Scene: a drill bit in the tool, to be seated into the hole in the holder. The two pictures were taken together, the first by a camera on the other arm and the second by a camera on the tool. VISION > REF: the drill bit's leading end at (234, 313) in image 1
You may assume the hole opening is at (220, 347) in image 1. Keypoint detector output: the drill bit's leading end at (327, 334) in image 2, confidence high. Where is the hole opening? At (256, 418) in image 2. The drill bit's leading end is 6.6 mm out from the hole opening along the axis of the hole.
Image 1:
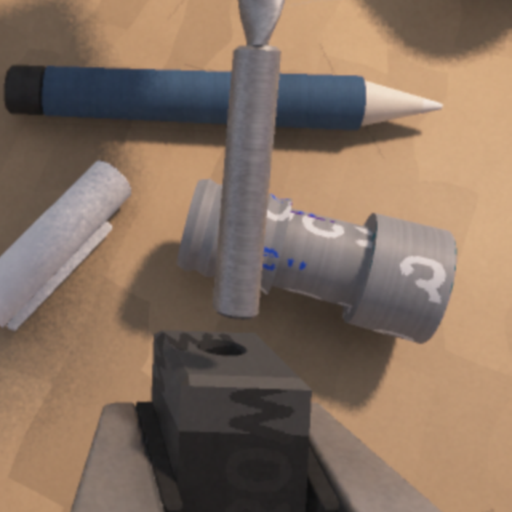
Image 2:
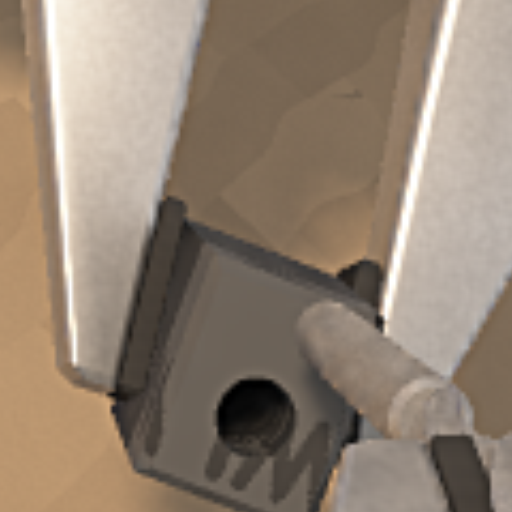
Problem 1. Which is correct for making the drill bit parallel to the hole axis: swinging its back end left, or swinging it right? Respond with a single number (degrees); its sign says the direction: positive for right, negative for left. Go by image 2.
1
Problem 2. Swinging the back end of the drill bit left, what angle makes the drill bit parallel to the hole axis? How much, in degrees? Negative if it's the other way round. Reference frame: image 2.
-1
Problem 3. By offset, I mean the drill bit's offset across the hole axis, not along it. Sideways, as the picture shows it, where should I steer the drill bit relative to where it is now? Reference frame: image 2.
Further left
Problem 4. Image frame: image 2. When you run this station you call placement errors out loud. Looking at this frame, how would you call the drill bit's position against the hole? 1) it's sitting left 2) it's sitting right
2
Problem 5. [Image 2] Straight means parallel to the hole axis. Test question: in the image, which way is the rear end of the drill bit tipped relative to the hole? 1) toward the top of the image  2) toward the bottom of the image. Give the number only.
1
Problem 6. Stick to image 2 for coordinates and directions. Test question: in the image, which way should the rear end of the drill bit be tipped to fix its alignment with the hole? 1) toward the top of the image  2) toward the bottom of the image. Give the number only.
2
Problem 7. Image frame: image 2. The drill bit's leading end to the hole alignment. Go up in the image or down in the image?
down
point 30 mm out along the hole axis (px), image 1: (231, 97)
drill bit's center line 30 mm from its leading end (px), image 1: (258, 32)
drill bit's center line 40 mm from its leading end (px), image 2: (494, 475)
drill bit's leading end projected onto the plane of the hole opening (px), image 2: (308, 315)
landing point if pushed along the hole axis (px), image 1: (232, 373)
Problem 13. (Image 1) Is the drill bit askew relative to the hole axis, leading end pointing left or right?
left
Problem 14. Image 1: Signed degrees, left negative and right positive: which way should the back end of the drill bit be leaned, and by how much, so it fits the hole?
-2°
